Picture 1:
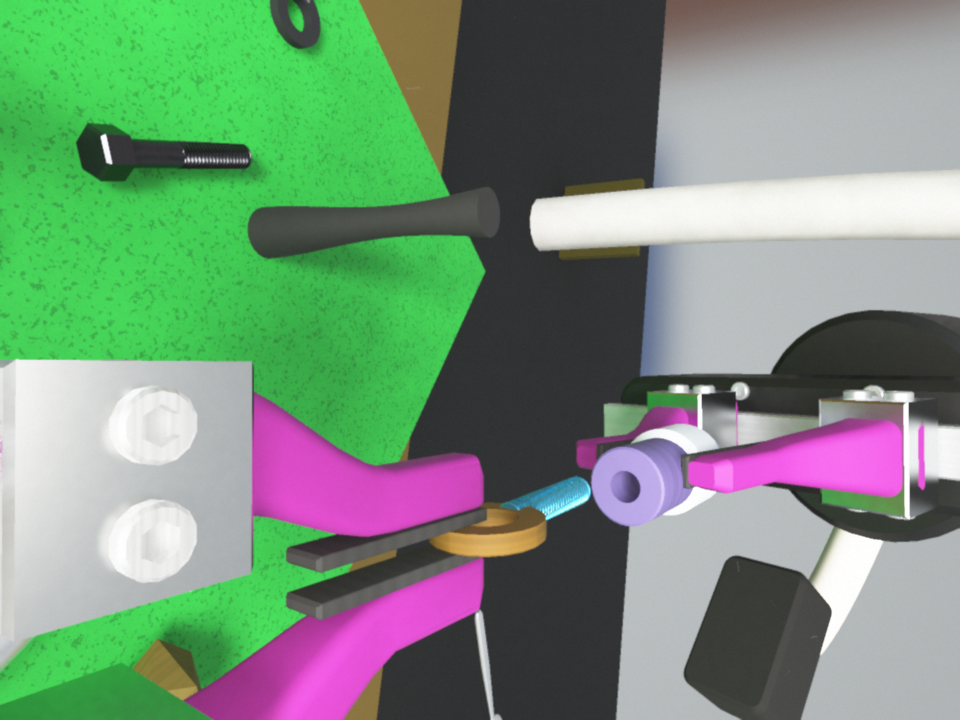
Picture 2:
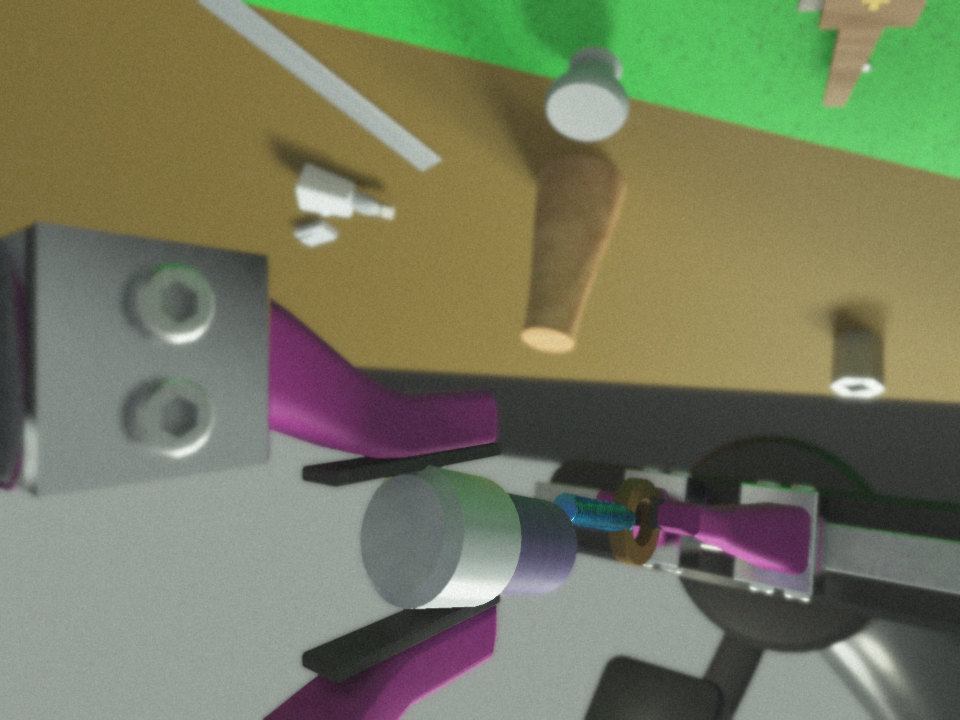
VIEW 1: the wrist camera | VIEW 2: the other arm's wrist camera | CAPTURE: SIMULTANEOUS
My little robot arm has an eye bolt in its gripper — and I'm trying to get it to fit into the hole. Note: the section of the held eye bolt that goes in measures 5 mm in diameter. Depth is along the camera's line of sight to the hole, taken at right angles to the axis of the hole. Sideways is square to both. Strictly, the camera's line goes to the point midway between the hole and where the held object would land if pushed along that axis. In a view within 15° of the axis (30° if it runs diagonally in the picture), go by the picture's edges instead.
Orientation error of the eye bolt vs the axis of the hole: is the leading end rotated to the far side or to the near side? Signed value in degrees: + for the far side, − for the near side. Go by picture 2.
1.5
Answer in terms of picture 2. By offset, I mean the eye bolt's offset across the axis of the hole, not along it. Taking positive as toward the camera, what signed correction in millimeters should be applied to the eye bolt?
-1 mm
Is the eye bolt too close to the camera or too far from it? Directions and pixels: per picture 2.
Too close
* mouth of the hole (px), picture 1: [625, 486]
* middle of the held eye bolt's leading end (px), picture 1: [578, 490]
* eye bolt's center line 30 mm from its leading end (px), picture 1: [475, 532]
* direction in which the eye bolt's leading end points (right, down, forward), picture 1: [0.61, -0.04, 0.79]
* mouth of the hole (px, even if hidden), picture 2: [538, 545]
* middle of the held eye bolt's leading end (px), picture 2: [563, 507]
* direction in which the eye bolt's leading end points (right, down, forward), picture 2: [-0.62, -0.27, -0.73]
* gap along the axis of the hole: 6 mm
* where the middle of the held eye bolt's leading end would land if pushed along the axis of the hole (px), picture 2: [546, 504]
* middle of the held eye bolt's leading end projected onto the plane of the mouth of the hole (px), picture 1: [593, 484]
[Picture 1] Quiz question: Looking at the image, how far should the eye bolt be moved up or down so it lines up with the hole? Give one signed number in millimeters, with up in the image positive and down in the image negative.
-2 mm
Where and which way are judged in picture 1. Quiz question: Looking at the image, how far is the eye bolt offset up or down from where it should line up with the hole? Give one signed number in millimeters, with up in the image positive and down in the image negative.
+2 mm
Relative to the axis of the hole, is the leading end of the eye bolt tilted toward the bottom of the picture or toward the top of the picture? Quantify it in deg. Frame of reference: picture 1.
up, 1.4 degrees
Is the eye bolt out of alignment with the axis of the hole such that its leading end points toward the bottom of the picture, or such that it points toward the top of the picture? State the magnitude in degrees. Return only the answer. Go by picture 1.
up, 1.4 degrees
